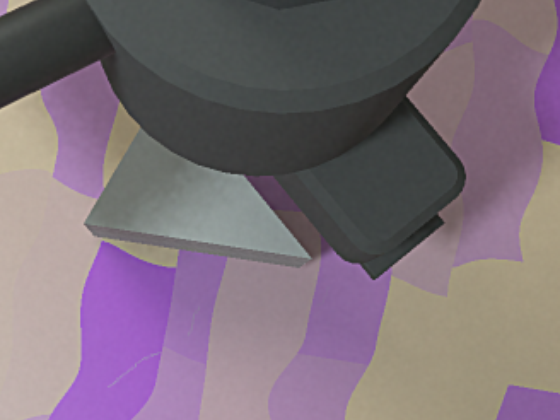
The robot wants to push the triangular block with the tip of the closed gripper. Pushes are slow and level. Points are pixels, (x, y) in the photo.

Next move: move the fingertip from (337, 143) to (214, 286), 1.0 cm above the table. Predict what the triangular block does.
It slides, and turns clockwise by about 45° (seen from above).
